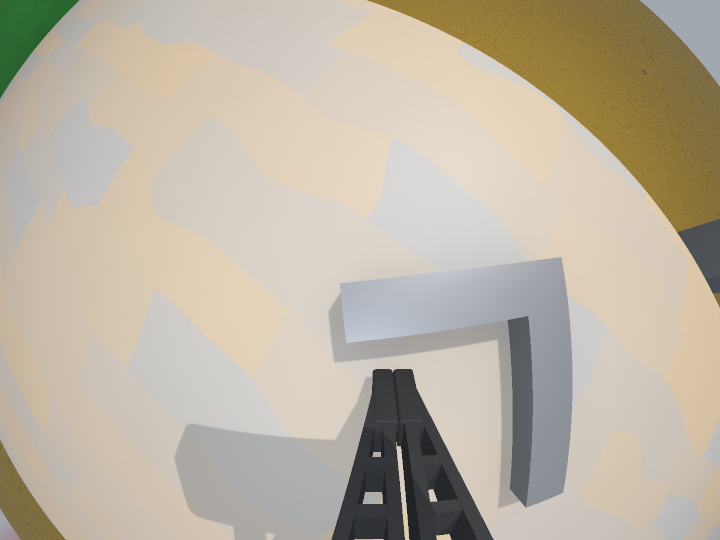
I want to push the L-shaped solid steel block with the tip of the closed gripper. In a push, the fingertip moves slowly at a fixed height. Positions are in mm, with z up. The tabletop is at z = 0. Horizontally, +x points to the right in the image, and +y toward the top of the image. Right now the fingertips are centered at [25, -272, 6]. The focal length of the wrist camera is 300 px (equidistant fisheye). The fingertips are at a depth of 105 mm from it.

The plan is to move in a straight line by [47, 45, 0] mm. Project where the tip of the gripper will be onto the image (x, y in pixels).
[507, 261]

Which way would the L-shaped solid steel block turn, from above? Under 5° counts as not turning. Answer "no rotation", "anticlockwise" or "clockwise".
clockwise
